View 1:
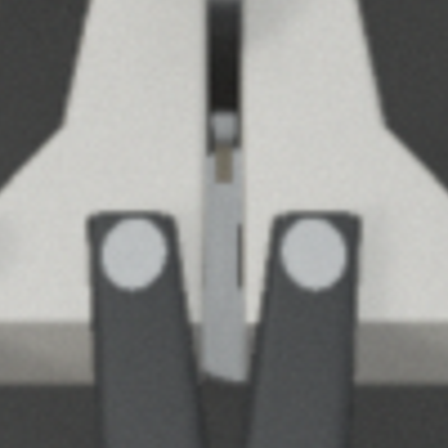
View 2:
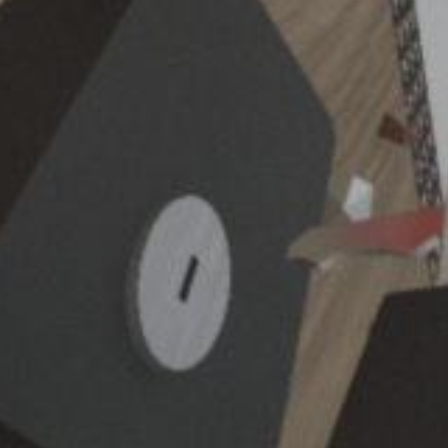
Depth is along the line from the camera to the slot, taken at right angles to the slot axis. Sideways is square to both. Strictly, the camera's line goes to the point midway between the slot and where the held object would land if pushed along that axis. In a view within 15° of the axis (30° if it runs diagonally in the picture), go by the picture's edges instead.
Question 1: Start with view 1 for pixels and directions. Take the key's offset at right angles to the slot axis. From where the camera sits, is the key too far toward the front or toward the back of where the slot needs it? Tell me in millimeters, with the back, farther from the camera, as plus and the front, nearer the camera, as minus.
-1.3 mm
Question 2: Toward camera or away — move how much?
1.3 mm away from the camera.
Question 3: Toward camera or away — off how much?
1.3 mm toward the camera.
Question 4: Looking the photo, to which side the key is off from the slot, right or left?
Left
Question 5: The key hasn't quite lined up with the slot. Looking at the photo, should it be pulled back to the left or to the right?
It should be pulled back to the right.
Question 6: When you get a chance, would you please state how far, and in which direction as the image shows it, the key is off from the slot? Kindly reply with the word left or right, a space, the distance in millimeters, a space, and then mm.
left 2.9 mm
